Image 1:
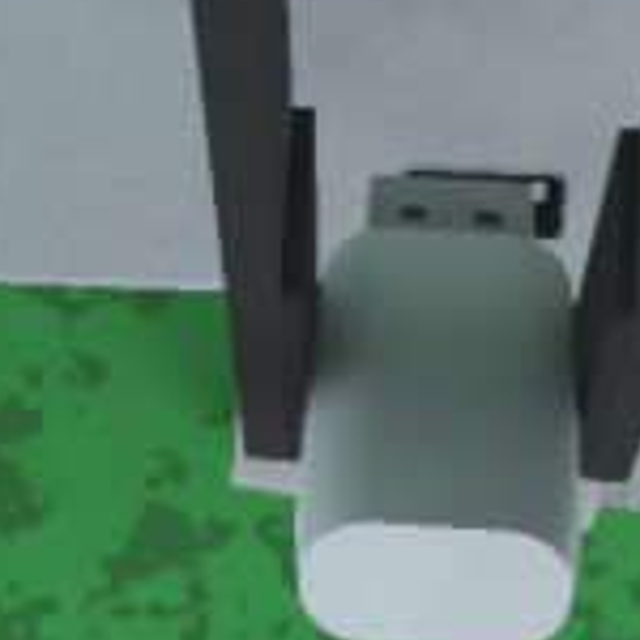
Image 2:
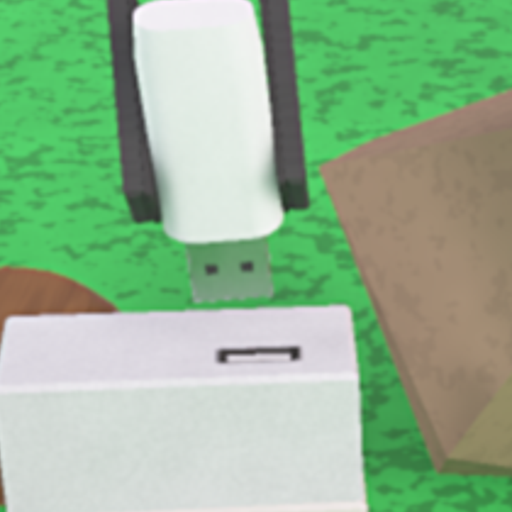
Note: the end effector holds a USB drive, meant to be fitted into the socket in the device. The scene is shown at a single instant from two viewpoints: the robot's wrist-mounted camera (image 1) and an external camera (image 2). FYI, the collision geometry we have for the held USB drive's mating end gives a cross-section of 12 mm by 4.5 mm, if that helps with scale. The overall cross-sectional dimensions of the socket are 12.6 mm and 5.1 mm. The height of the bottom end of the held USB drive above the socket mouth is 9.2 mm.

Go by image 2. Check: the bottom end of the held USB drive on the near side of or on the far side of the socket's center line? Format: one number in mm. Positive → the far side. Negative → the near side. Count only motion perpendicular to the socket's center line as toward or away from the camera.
3.3
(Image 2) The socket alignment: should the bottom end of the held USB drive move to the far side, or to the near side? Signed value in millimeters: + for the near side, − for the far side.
3.3
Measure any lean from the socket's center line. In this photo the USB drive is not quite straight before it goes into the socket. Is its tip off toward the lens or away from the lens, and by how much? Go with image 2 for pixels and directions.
Away from the lens, 10°
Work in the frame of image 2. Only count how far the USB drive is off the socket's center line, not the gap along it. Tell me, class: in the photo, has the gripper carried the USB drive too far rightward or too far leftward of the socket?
It has carried it too far leftward.
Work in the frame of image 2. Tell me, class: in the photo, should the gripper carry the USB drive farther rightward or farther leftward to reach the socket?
It should carry it farther rightward.
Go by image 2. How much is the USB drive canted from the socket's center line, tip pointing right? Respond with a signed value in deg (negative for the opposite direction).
4
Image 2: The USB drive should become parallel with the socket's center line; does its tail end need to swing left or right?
right
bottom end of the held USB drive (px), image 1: [449, 204]
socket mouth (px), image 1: [483, 204]
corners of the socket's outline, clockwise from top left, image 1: [404, 169], [566, 176], [561, 238], [400, 232]
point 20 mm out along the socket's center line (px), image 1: [500, 302]
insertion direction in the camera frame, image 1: [-0.03, -0.48, 0.88]
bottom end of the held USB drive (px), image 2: [233, 291]
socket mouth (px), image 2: [259, 354]
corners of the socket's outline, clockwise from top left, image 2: [217, 349], [299, 346], [300, 360], [217, 363]
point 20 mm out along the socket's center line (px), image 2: [251, 233]
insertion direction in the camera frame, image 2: [-0.03, 0.85, 0.53]
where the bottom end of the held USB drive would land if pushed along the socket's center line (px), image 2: [237, 346]
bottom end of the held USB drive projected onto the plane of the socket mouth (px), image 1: [443, 162]
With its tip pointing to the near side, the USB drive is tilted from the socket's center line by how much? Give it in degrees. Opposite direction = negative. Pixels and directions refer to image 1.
9
